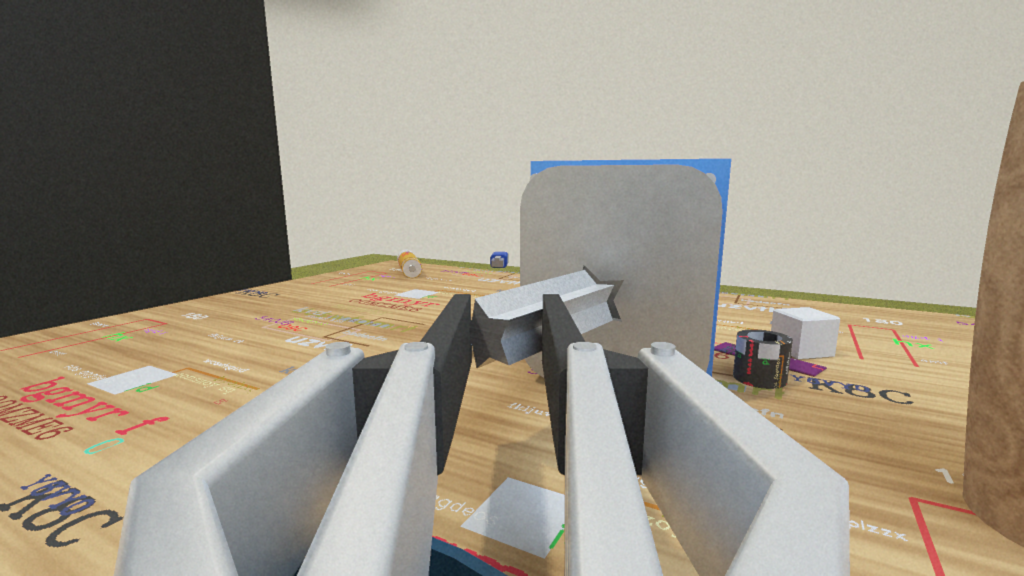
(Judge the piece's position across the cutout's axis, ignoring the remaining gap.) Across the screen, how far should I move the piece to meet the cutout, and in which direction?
1.1 mm to the left
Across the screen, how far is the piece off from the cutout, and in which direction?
1.1 mm to the right
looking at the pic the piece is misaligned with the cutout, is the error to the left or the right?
to the right
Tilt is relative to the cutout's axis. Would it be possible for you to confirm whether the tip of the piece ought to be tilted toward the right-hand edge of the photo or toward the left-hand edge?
It ought to be tilted toward the left-hand edge.
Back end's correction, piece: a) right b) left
a
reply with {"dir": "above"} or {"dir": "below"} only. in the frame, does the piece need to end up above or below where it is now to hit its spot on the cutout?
{"dir": "below"}
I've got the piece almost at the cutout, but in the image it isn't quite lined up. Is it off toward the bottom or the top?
top
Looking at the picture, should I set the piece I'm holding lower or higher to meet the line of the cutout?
lower
